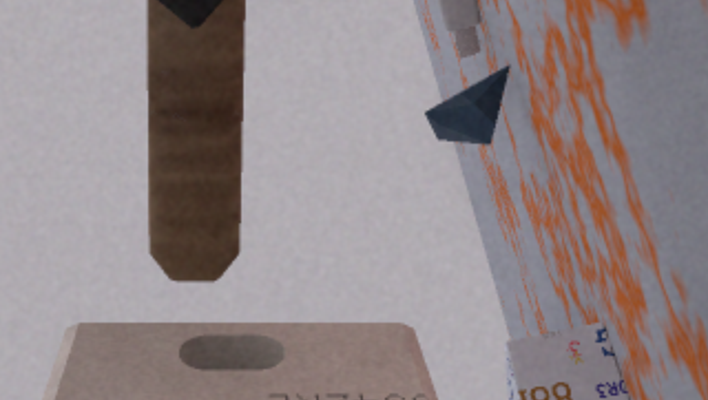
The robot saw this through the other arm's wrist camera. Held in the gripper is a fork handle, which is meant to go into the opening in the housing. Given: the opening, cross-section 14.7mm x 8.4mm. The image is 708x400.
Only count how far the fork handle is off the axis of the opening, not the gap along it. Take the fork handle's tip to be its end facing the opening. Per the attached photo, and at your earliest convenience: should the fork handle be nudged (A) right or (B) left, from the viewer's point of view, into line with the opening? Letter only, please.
A
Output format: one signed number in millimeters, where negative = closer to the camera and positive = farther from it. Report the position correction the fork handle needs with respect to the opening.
-11.4
